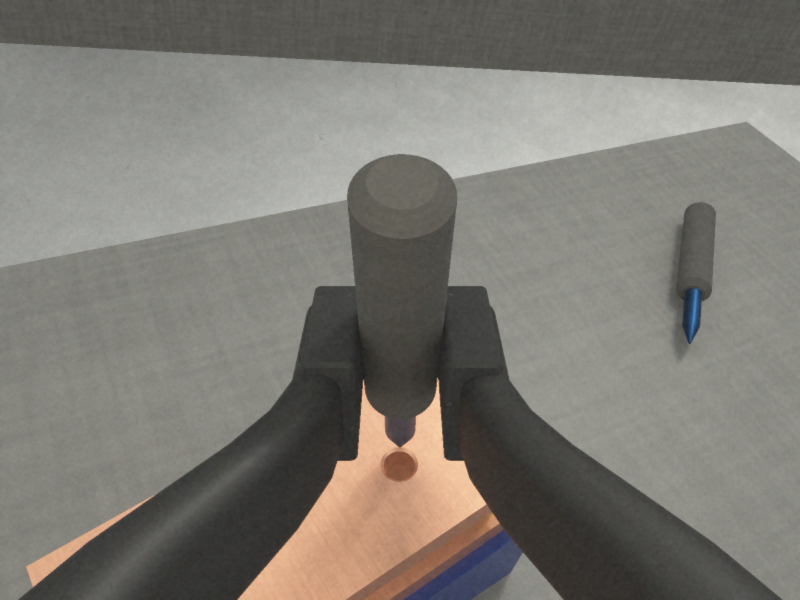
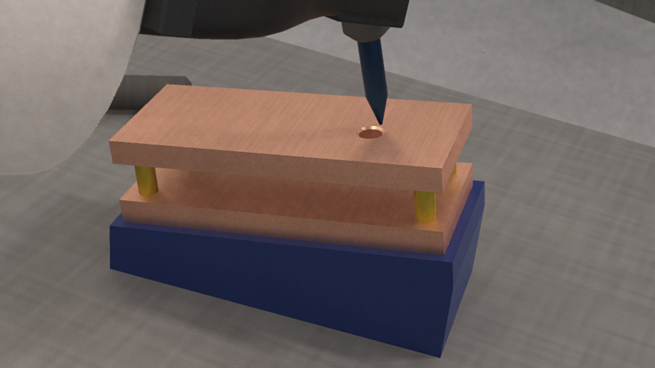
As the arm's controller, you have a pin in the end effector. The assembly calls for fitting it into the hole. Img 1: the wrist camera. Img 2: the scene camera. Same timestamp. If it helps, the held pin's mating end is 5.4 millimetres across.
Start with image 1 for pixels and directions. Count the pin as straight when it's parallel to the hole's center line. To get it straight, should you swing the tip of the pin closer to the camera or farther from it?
closer

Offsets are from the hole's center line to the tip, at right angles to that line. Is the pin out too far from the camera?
Yes

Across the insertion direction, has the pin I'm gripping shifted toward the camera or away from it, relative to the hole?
It has shifted away from the camera.

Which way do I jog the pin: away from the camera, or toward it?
toward
